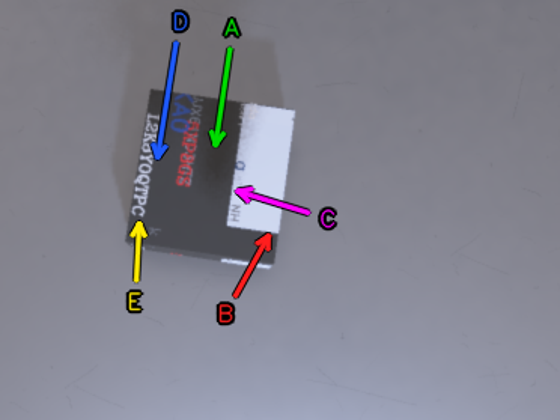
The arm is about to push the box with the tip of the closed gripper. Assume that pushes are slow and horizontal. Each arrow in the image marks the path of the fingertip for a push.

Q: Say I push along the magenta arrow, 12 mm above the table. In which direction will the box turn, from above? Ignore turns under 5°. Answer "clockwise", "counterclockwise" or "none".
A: none
